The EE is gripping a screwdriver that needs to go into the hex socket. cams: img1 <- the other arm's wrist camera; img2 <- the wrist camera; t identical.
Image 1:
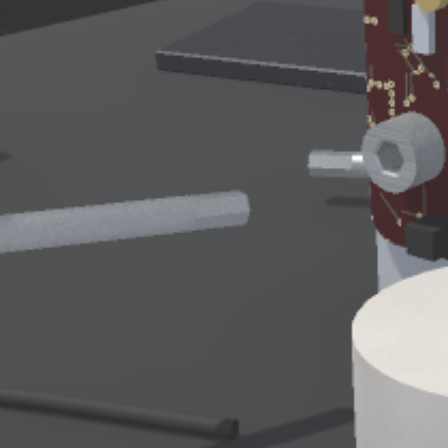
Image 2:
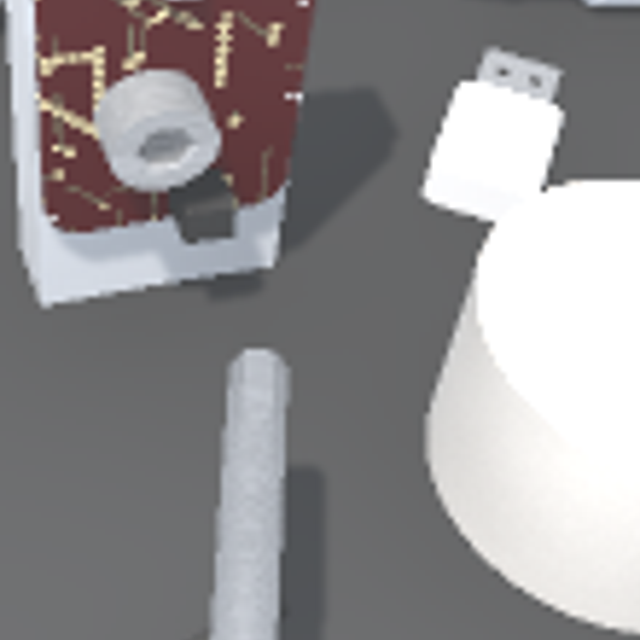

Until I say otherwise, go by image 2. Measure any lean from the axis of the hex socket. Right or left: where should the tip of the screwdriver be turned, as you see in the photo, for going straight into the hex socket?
left
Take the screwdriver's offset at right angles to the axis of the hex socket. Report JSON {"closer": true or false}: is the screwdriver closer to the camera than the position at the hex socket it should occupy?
{"closer": true}
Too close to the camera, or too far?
Too close.
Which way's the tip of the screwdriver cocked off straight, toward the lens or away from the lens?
Away
